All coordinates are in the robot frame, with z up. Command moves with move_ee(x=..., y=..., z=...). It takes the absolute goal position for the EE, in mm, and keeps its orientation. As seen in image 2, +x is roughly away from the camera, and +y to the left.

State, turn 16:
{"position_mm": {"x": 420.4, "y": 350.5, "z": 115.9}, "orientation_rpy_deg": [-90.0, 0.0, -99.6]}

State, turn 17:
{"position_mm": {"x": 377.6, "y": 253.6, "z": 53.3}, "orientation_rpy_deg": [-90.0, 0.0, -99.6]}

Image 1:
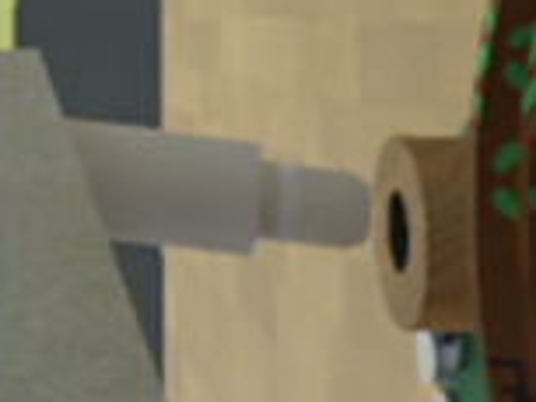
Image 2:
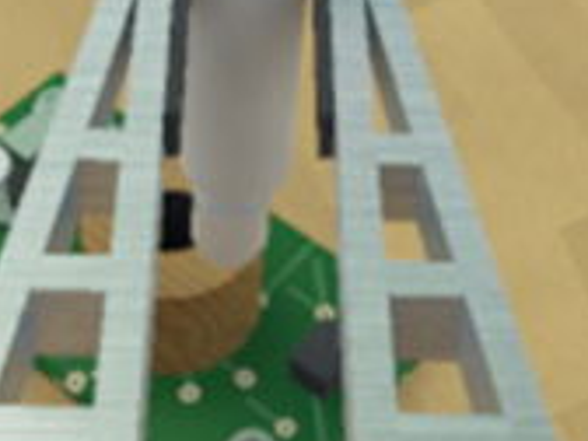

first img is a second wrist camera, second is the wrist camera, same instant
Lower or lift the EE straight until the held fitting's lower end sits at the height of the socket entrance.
move_ee(x=377.6, y=253.6, z=47.7)
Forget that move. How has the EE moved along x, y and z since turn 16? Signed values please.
{"x": -42.8, "y": -96.9, "z": -62.6}
